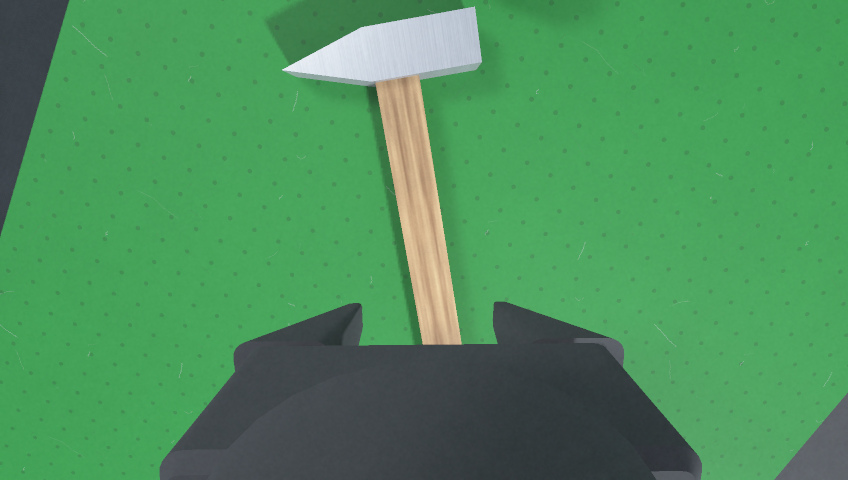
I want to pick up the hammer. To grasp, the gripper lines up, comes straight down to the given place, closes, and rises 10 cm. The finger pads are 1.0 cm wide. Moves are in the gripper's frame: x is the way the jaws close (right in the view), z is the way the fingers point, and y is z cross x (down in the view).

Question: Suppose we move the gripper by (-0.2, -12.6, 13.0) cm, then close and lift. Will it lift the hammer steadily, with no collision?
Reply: No

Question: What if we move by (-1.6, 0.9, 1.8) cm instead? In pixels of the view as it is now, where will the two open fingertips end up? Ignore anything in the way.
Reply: (329, 320) and (445, 319)

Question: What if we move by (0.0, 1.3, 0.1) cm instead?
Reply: (364, 349) and (491, 348)

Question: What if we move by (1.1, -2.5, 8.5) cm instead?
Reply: (403, 207) and (490, 206)

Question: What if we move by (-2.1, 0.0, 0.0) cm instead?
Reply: (303, 316) and (434, 315)
